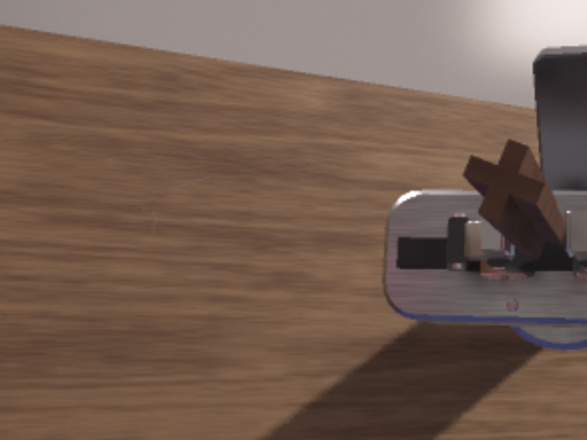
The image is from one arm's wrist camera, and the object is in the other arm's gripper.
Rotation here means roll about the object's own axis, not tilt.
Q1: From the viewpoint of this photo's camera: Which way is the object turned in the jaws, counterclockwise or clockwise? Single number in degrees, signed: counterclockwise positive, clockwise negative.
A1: -21
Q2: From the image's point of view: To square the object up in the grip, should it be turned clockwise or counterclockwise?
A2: counterclockwise
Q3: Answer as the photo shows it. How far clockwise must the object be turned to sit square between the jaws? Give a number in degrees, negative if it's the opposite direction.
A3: -21
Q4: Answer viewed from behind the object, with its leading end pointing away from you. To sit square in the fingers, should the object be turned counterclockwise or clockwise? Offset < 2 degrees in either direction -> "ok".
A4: clockwise
